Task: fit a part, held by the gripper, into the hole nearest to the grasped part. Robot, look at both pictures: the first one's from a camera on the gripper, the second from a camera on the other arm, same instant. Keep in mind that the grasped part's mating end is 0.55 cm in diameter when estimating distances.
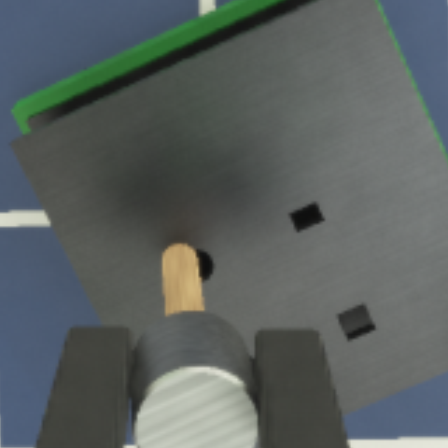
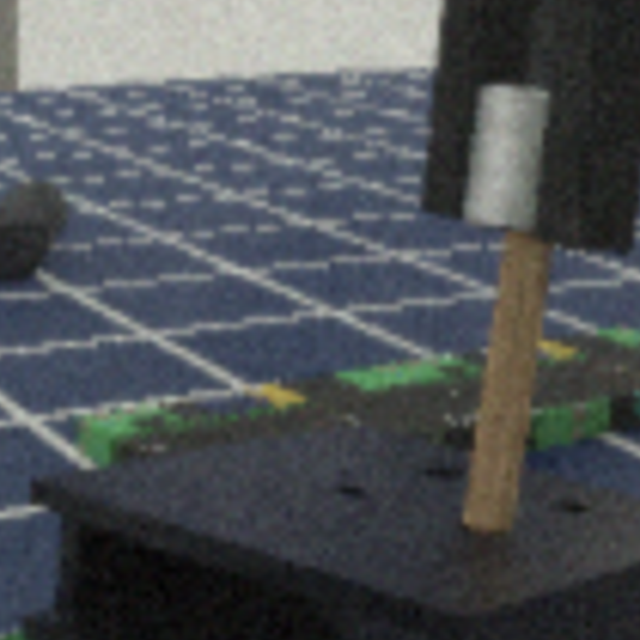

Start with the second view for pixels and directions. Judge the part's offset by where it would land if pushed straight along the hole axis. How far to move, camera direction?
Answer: 3.0 mm away from the camera.

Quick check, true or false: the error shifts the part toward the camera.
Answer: True

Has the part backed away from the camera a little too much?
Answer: No

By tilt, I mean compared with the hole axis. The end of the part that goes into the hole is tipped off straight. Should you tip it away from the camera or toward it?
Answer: away

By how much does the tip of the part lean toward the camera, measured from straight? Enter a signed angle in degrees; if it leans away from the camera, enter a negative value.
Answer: 5°
